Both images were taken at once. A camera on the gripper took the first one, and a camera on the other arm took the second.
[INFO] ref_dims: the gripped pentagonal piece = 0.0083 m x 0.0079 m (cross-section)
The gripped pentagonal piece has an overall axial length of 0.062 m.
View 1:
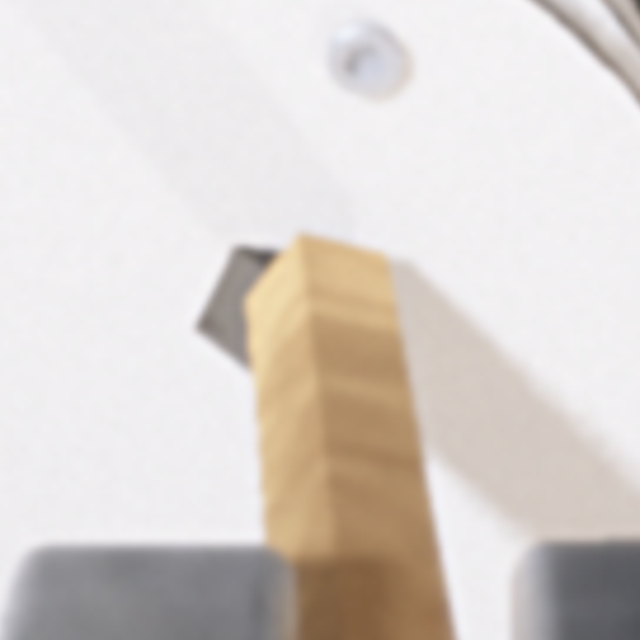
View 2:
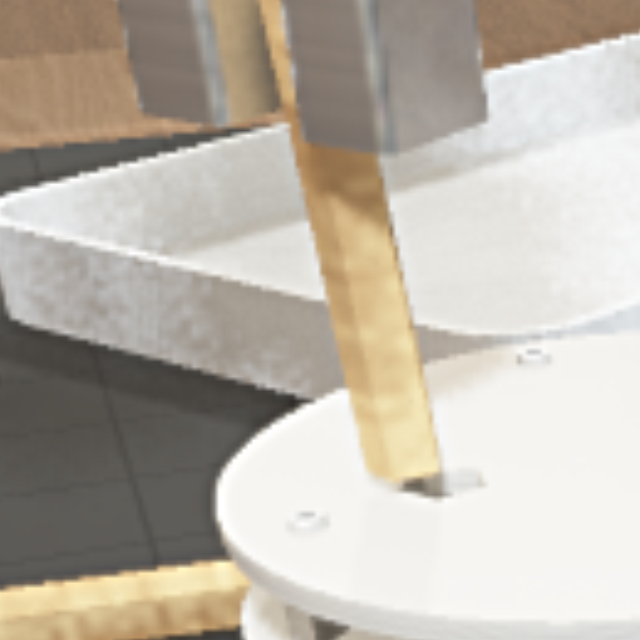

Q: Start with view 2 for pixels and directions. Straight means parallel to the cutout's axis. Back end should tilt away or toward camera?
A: toward
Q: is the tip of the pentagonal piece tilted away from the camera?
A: no
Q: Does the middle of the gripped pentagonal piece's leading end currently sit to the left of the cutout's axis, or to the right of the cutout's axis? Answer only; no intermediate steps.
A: Left
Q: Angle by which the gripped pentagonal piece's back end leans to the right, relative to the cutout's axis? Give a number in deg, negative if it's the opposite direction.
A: -2
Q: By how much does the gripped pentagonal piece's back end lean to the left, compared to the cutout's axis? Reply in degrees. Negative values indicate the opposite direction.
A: 2
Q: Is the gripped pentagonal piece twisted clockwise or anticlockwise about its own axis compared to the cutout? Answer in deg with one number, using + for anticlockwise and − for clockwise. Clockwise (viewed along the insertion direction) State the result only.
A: -11
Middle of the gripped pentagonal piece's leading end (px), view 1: [324, 292]
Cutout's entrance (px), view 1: [278, 313]
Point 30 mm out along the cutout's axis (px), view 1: [270, 630]
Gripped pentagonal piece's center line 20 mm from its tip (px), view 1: [349, 491]
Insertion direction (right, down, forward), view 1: [-0.03, -0.38, 0.92]
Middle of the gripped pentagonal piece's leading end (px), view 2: [407, 469]
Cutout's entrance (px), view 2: [444, 482]
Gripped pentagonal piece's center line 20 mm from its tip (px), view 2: [368, 288]
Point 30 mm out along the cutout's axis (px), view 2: [398, 211]
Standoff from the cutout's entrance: 2 mm
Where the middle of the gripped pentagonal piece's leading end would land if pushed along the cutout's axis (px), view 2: [410, 486]
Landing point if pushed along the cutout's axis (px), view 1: [324, 275]
